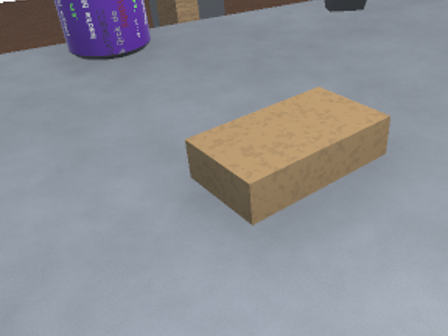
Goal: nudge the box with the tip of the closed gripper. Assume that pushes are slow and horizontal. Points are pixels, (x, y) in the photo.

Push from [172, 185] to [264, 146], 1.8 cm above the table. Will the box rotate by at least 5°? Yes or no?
No
